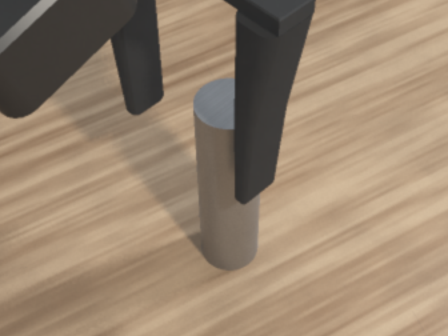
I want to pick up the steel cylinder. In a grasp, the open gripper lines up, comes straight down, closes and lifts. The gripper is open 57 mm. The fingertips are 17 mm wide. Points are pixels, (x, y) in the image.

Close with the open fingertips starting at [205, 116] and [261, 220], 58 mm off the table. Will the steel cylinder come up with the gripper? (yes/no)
yes
